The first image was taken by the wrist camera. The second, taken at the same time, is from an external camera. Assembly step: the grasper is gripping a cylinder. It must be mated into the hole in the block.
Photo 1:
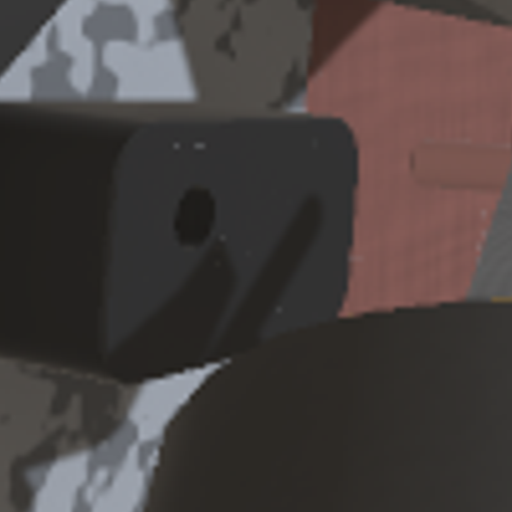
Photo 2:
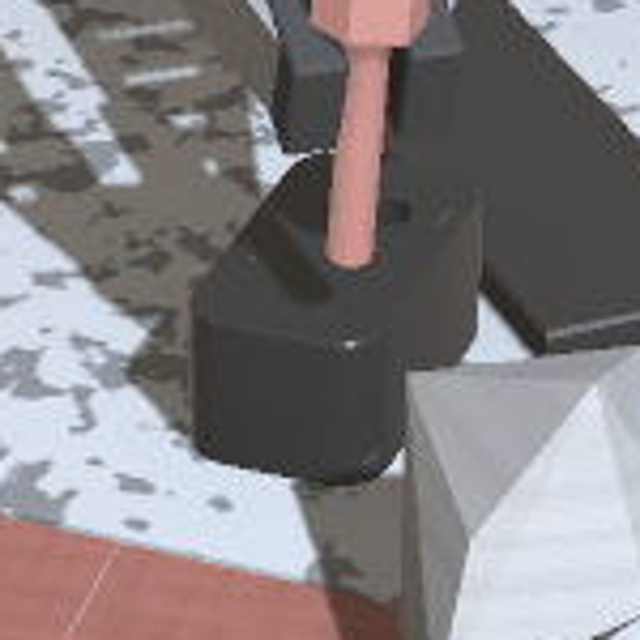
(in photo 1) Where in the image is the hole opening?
(195, 217)

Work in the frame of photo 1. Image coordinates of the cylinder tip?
(418, 162)

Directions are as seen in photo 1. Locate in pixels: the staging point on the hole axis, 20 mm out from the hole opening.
(380, 245)

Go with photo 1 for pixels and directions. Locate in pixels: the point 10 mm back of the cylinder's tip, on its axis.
(499, 168)

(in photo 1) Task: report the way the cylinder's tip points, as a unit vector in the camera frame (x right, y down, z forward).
[-0.89, -0.05, 0.45]

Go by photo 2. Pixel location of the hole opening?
(386, 212)

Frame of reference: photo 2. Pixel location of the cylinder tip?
(348, 262)

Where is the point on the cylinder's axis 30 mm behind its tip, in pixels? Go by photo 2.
(368, 21)

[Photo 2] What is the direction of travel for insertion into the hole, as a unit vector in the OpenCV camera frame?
[-0.01, 0.83, 0.56]

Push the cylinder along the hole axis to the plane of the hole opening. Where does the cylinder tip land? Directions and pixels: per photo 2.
(348, 330)

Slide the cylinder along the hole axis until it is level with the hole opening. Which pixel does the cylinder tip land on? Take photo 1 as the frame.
(345, 153)

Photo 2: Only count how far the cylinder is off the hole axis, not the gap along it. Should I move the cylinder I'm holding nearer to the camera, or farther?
I should move it farther.

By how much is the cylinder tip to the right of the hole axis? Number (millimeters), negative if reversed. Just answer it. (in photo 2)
-4

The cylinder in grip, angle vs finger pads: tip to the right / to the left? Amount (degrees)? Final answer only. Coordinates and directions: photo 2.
Left, 5 degrees

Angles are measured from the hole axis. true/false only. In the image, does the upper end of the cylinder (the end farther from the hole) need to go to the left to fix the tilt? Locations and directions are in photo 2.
true

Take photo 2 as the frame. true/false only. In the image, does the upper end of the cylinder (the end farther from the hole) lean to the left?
false
